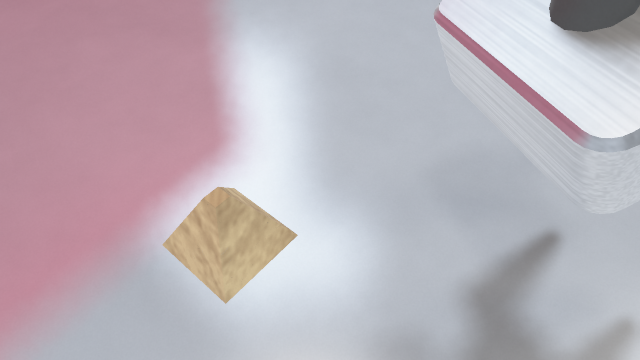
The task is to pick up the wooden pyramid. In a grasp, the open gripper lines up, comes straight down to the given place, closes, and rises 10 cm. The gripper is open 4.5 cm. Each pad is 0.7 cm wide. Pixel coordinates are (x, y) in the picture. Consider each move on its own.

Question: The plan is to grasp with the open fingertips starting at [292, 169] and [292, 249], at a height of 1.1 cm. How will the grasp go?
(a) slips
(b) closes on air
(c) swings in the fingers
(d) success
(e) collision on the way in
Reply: b

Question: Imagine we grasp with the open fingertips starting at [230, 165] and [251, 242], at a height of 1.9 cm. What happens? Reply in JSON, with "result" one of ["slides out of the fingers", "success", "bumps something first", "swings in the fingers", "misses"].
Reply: {"result": "slides out of the fingers"}
